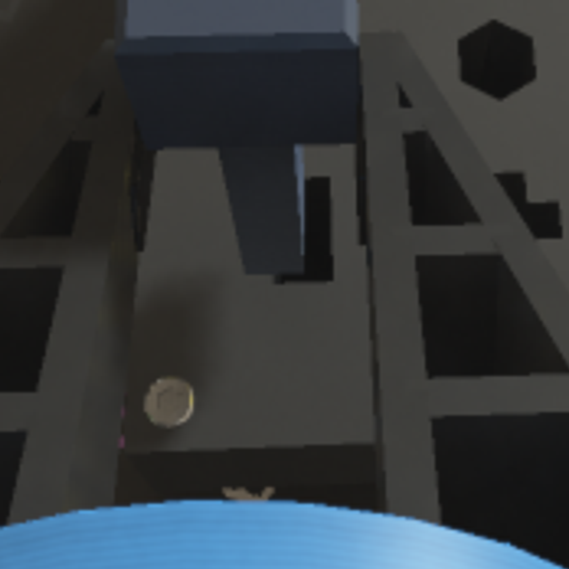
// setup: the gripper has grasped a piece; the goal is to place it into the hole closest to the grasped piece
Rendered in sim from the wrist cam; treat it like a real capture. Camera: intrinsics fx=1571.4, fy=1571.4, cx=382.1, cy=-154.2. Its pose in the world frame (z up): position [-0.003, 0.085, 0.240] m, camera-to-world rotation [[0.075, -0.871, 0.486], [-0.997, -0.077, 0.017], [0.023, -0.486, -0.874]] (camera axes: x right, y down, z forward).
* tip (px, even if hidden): (274, 220)
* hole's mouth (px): (302, 229)
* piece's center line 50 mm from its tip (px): (255, 77)
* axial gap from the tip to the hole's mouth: 7.7 mm
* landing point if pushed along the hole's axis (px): (277, 237)
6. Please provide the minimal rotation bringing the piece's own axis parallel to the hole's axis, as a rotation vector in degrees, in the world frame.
[0, 0, 0]
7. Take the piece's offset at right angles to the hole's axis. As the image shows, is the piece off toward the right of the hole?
No
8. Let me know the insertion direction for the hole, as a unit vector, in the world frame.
[0.00, 0.00, -1.00]
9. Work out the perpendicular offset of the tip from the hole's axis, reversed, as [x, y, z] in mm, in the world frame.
[1.3, -3.2, 0.0]
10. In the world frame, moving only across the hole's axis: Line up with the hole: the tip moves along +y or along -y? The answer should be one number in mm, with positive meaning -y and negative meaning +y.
3.2
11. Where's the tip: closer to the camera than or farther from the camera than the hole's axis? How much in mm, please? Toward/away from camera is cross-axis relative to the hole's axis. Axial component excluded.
closer, 0.6 mm
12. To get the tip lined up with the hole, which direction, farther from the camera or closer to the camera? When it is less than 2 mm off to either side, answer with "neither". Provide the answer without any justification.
neither
